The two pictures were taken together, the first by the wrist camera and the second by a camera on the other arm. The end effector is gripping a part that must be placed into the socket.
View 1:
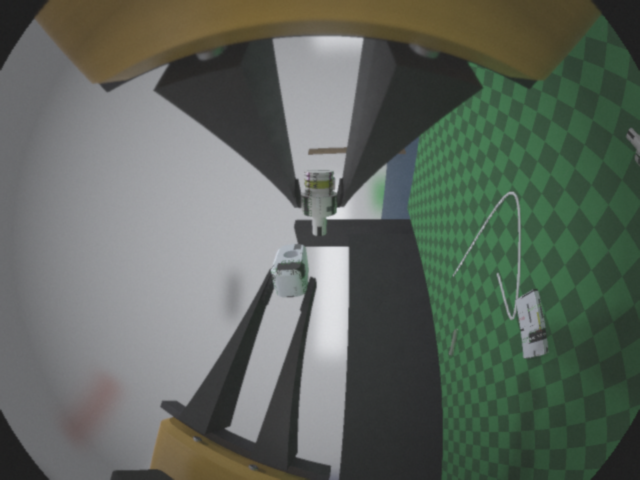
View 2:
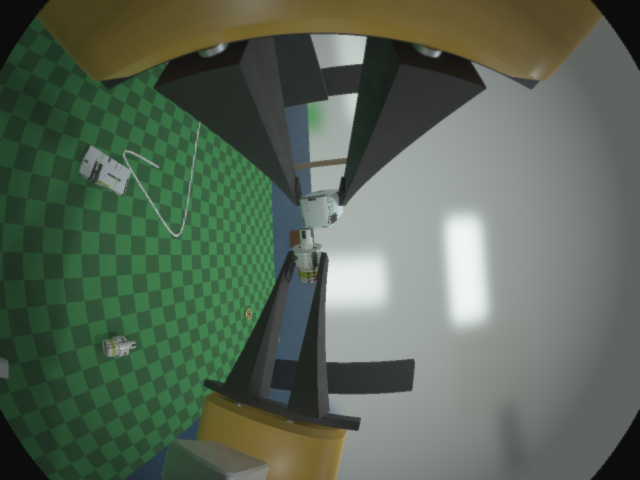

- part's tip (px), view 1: (319, 233)
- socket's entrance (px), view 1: (291, 254)
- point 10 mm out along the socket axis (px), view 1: (288, 240)
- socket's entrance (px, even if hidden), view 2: (324, 219)
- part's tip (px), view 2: (305, 228)
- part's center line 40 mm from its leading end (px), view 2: (310, 275)
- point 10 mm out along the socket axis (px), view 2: (326, 233)
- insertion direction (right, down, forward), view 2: [-0.15, -0.94, -0.31]
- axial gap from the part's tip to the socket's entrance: 8 mm
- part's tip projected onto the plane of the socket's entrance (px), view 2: (303, 218)
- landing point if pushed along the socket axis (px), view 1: (320, 244)
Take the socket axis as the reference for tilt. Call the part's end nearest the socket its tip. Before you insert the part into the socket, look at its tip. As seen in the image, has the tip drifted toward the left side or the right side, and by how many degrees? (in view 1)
The left side, 4.4 degrees
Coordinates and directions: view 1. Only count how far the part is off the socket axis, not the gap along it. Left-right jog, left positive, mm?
20 mm
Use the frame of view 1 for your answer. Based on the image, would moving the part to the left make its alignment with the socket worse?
No
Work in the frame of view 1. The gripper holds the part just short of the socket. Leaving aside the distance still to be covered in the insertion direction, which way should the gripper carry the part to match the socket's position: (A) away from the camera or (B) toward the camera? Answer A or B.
B
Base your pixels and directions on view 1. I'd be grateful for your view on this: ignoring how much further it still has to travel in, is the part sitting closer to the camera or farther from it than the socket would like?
farther
